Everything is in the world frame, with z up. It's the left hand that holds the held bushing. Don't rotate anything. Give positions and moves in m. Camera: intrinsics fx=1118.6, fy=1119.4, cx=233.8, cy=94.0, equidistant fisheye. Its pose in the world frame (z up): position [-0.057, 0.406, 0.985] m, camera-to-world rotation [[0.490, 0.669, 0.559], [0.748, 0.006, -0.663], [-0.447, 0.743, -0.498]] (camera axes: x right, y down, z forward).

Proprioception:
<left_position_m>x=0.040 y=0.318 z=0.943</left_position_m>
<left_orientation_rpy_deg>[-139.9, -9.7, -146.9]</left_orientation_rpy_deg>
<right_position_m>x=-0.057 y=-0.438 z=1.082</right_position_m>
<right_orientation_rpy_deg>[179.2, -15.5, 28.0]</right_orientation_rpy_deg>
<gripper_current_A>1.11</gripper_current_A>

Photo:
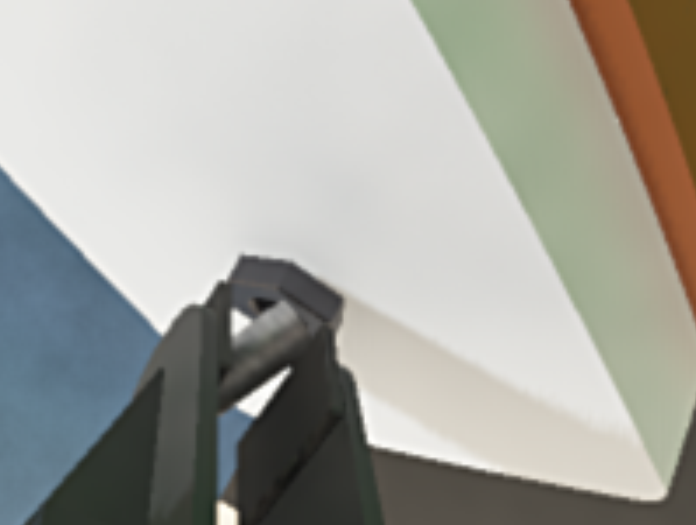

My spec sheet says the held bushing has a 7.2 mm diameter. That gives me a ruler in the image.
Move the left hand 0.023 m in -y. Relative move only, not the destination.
x=0.000 y=-0.023 z=0.000
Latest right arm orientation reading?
[179.2, -15.5, 28.0]
